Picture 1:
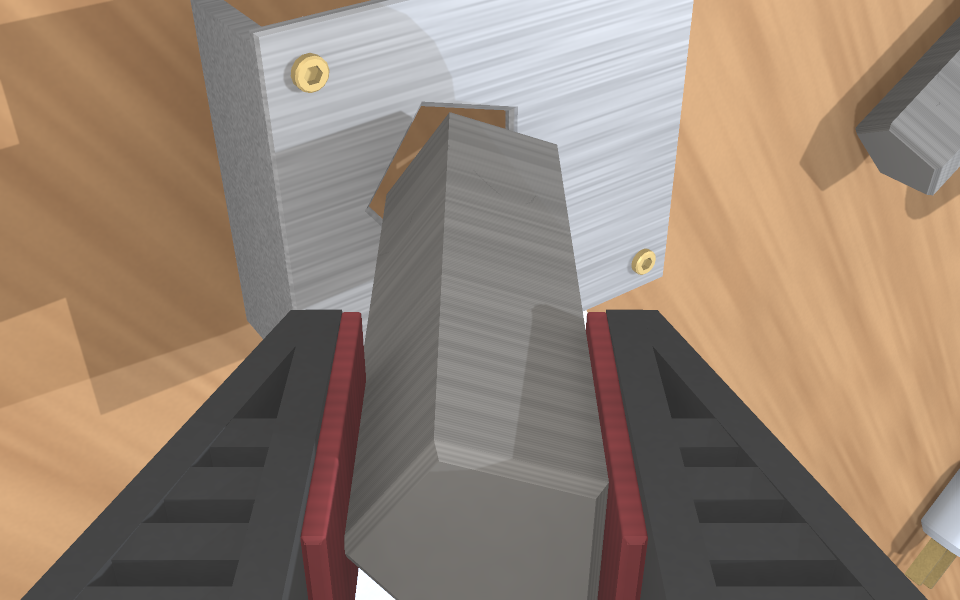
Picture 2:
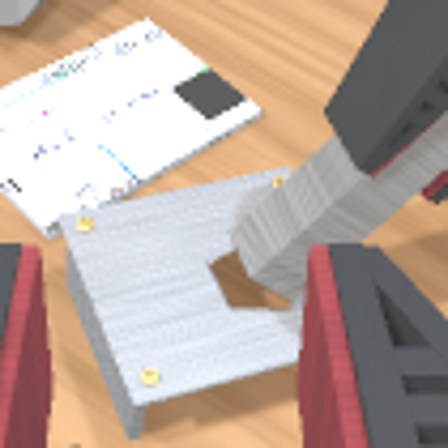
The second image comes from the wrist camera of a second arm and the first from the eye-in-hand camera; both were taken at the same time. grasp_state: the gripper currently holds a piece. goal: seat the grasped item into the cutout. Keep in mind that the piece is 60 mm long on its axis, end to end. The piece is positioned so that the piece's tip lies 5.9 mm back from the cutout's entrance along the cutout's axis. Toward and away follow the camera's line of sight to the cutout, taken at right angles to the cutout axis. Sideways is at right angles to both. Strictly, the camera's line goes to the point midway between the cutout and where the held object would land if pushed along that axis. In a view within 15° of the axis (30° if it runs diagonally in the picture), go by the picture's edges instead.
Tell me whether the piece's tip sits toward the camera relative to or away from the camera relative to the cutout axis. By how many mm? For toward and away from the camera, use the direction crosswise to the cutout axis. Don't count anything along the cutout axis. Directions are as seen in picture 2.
Toward, 1.2 mm

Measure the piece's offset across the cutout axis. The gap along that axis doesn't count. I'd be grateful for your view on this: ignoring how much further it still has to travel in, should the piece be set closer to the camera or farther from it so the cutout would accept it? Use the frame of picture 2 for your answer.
farther

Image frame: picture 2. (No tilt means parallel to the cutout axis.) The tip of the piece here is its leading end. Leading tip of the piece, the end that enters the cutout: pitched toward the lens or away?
Toward the lens

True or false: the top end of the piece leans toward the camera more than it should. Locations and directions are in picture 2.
False
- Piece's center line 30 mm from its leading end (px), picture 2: (352, 184)
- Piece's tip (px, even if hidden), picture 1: (479, 190)
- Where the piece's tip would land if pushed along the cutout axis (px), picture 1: (453, 171)
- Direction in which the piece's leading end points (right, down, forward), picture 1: [0.00, -0.56, 0.83]
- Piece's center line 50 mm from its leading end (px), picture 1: (481, 470)
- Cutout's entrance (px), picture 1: (452, 181)

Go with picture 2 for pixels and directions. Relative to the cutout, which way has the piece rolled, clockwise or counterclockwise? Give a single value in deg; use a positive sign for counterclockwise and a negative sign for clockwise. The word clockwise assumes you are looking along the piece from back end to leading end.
-1
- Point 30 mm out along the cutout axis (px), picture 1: (604, 292)
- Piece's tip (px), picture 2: (262, 264)
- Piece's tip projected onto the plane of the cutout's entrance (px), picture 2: (257, 279)
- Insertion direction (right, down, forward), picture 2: [-0.12, 0.63, 0.77]

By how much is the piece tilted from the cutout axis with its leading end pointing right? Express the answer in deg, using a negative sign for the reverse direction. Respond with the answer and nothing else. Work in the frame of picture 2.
-28

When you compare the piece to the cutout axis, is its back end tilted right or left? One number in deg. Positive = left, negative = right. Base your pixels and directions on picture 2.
-28
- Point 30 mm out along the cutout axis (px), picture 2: (281, 192)

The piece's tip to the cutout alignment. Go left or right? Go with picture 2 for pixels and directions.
Left

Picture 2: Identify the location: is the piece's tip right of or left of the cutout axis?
Right
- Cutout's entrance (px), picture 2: (256, 275)

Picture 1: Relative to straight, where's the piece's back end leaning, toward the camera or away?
It's leaning toward the camera.

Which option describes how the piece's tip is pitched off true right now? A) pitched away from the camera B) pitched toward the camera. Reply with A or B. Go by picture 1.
A
